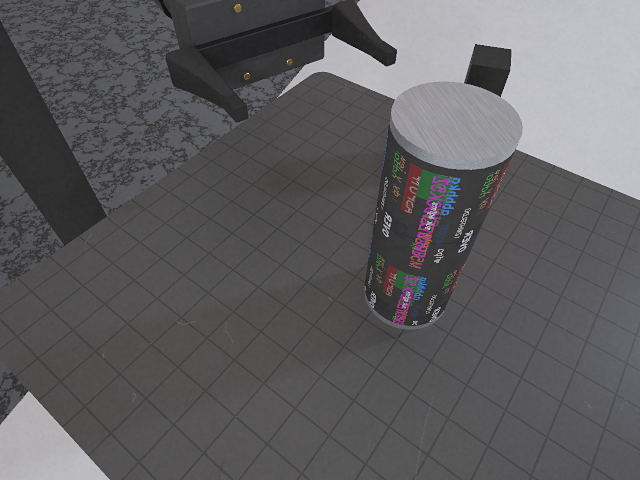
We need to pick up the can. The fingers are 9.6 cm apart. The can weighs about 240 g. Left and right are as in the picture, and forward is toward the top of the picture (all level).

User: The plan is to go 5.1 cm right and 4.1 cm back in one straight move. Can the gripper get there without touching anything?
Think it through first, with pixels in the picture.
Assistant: Path of the gripper's tip: (322, 84) to (420, 128)
Height above the table: 10.2 cm to 10.2 cm
Nothing is in the way.
Answer: Yes
